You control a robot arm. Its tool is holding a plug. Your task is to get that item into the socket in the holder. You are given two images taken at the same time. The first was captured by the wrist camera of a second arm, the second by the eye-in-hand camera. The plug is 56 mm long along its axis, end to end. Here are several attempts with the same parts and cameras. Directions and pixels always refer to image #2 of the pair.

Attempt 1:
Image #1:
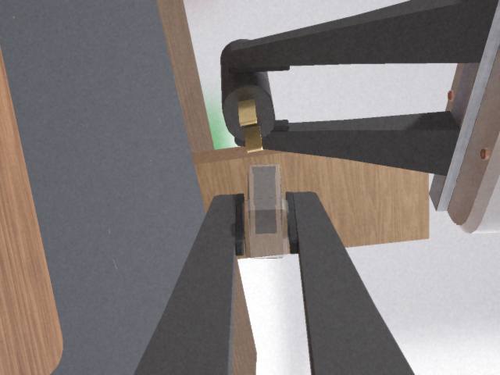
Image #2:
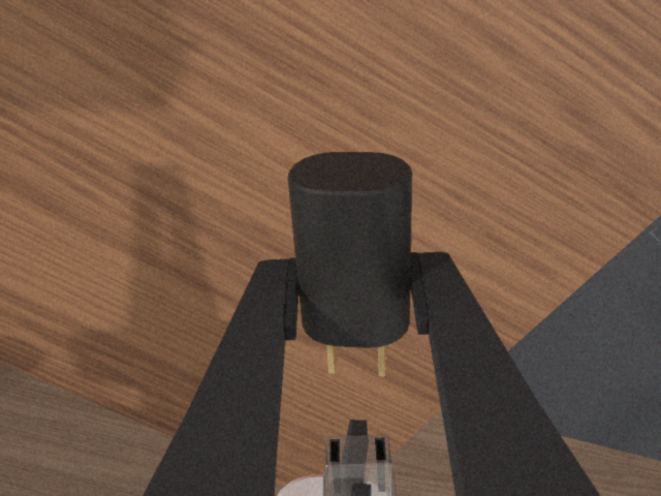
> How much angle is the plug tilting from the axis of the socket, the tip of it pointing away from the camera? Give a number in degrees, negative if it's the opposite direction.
-3
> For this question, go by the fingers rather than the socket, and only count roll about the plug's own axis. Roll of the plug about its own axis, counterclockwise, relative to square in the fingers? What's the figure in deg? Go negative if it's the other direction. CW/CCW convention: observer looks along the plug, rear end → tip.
-8
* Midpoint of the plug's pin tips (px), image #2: (357, 367)

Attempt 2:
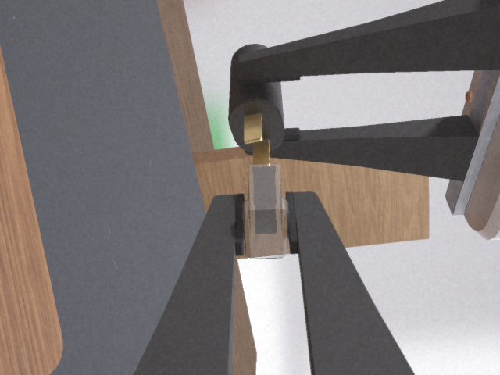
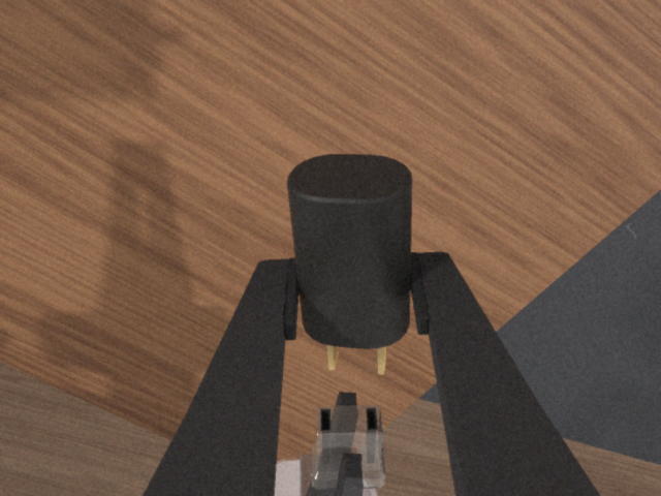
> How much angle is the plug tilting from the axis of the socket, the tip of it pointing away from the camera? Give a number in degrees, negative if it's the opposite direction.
0
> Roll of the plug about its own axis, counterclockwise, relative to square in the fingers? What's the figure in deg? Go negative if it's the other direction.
-10
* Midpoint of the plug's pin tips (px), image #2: (357, 364)

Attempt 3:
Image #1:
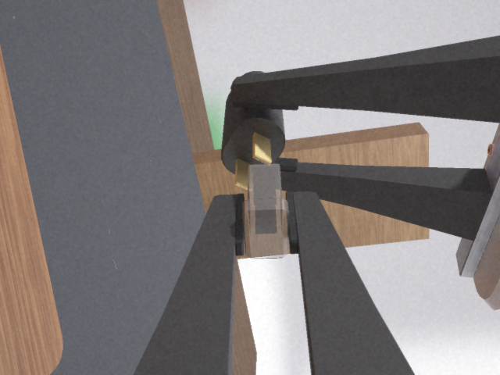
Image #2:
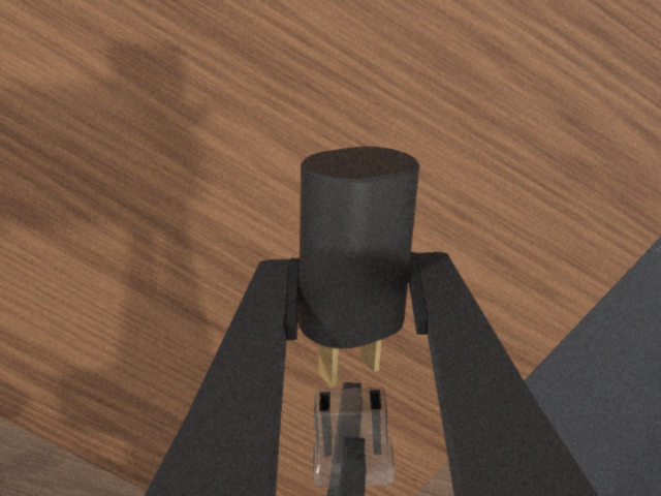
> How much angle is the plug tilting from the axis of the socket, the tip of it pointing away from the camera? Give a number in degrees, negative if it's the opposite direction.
0
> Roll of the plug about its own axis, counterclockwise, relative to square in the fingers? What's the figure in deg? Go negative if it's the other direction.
+32
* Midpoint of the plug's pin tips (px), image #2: (348, 373)
